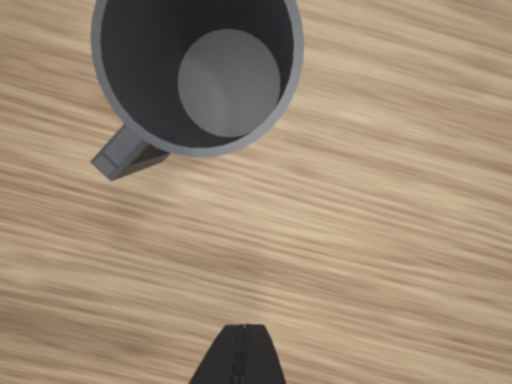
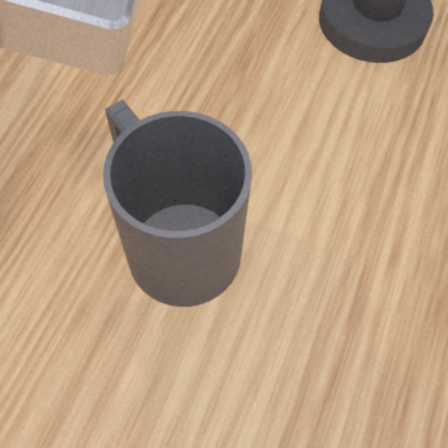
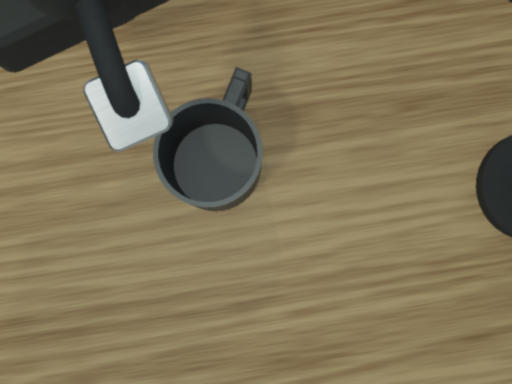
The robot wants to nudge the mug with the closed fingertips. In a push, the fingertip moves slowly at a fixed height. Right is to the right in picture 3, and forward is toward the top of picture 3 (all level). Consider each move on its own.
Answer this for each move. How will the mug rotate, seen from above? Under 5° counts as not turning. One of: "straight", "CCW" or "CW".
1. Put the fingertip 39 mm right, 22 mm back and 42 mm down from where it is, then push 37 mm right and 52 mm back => CW
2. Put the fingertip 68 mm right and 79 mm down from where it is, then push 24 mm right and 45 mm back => CW
